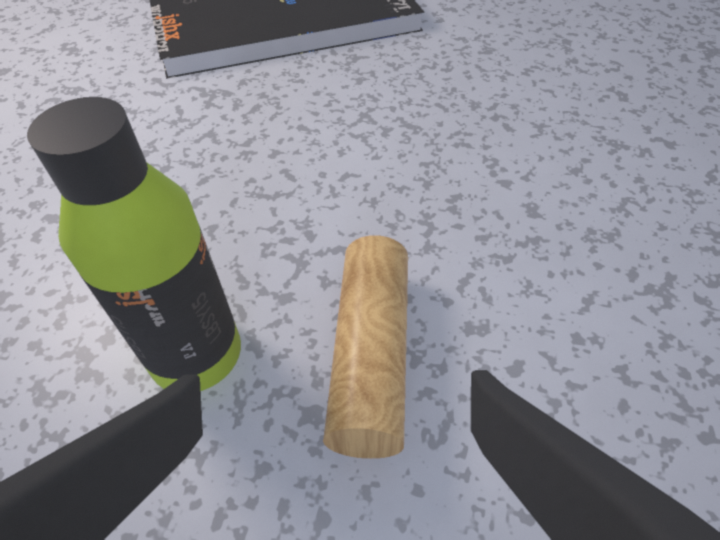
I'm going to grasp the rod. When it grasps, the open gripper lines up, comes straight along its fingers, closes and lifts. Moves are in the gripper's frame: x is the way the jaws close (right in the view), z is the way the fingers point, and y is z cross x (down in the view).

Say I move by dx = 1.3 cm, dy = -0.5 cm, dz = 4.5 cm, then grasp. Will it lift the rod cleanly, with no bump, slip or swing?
No

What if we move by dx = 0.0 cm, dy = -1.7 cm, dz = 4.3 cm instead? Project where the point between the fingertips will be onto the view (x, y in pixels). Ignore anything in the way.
[340, 325]

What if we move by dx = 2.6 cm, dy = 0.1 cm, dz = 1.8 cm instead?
[411, 389]
